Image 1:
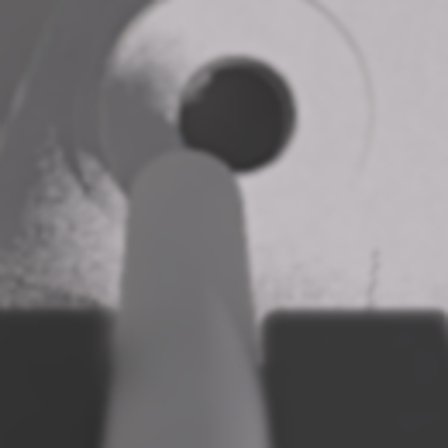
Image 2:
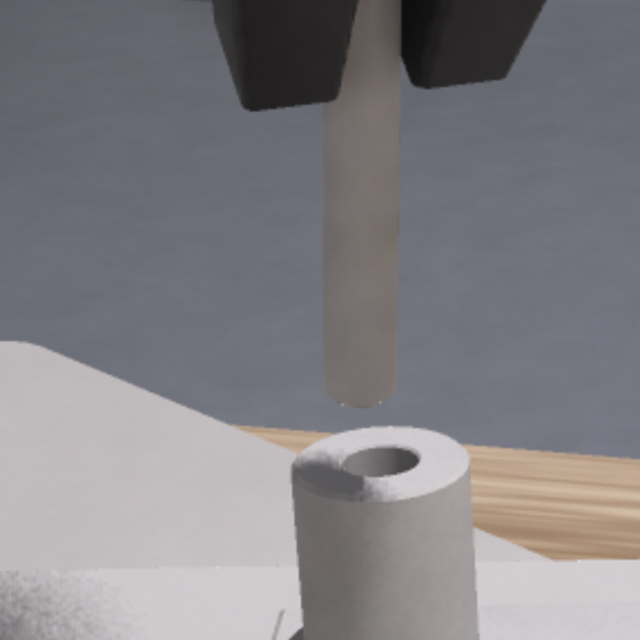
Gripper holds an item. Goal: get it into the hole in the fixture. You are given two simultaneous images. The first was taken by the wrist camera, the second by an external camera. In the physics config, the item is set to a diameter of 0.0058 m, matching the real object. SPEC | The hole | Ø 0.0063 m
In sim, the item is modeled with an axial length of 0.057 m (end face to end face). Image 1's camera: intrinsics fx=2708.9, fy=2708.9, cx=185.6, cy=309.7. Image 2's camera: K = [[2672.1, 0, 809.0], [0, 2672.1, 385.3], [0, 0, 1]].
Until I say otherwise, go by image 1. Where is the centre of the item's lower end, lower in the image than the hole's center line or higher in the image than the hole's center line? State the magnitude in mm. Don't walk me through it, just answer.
lower, 4.6 mm
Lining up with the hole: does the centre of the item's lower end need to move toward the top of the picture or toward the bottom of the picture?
up
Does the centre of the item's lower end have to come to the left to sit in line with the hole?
no
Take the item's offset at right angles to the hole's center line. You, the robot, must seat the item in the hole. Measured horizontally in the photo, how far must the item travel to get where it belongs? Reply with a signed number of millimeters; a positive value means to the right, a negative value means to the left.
+2.6 mm
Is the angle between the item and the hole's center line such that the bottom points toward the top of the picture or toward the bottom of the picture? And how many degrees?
up, 12.2 degrees
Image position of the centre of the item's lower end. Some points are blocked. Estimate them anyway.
(186, 204)
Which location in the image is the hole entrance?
(236, 114)
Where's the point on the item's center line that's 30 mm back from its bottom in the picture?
(186, 377)
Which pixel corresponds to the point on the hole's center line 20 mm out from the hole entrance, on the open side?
(244, 105)
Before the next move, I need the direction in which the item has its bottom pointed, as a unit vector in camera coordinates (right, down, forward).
[0.00, -0.26, 0.97]
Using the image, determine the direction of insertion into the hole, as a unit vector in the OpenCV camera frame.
[0.00, -0.05, 1.00]
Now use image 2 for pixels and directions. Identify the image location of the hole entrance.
(380, 460)
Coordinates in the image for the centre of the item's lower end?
(360, 392)
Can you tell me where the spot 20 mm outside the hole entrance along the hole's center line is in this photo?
(365, 231)
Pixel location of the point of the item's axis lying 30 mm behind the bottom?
(361, 54)
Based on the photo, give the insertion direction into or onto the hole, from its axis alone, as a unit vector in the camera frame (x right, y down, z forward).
[0.00, 0.92, 0.39]
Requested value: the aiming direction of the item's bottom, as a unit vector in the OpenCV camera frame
[-0.10, 0.83, 0.55]
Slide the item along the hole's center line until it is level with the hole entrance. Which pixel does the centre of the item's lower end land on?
(366, 487)
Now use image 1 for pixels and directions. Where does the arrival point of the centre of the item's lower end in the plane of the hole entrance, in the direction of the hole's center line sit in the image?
(186, 202)
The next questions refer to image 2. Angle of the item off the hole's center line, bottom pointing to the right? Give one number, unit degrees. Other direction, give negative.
-3.4
